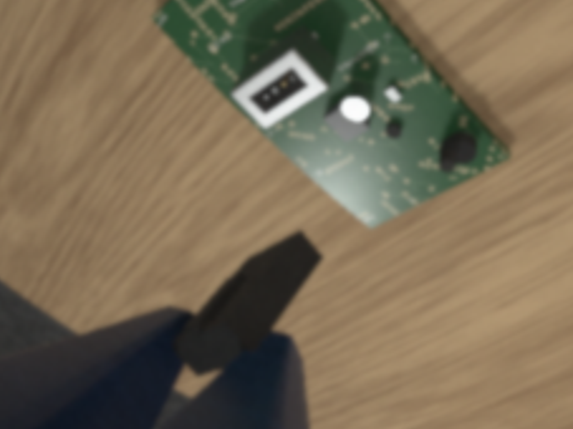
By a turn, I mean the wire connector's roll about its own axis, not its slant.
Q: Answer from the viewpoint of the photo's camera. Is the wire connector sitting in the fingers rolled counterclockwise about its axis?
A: yes

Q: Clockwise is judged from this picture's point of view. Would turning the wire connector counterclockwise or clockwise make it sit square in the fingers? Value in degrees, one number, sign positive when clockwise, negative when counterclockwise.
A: 29

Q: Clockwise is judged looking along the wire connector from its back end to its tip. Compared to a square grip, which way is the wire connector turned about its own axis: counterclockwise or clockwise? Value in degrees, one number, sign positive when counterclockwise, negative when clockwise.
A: 29
